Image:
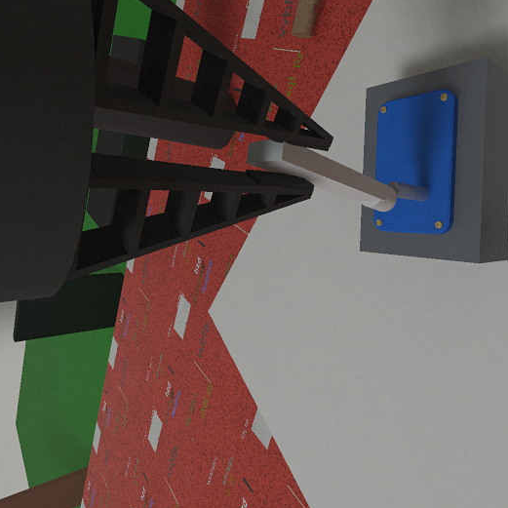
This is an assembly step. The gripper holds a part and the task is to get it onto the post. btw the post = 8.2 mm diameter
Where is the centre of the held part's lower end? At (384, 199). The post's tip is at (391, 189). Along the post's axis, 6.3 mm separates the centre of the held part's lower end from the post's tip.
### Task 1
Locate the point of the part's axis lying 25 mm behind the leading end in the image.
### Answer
(359, 188)
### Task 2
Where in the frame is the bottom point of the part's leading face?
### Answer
(381, 211)
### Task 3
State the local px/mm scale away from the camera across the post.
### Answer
1.6
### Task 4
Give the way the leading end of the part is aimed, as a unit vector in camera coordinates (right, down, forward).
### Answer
[0.63, 0.15, 0.76]
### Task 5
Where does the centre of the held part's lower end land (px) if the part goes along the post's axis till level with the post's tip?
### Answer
(391, 199)
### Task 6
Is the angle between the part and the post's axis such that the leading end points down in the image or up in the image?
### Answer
down
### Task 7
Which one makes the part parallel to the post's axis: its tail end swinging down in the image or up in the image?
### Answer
down
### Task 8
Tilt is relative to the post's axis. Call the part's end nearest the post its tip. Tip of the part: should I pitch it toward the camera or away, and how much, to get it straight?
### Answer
Toward, 4.1°
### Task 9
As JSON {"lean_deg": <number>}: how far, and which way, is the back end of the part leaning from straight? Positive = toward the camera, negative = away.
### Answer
{"lean_deg": 4.1}
